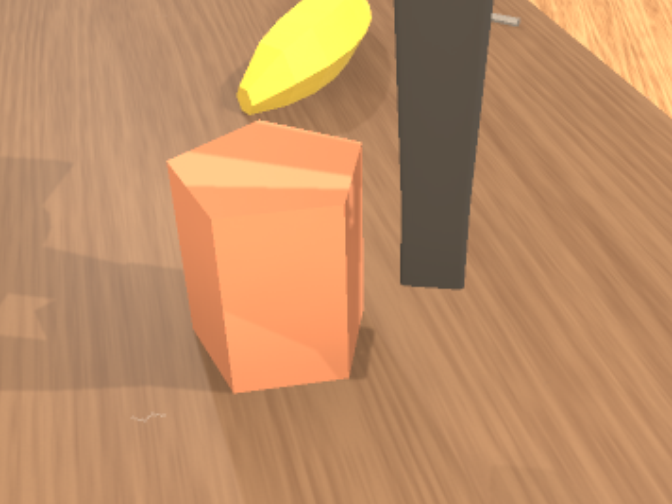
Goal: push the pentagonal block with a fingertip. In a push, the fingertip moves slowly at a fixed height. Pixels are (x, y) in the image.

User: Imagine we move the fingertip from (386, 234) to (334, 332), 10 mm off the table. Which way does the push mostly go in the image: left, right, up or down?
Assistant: down

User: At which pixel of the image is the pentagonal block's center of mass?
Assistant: (276, 257)

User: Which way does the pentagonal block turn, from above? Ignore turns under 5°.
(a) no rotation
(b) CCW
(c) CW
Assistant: c
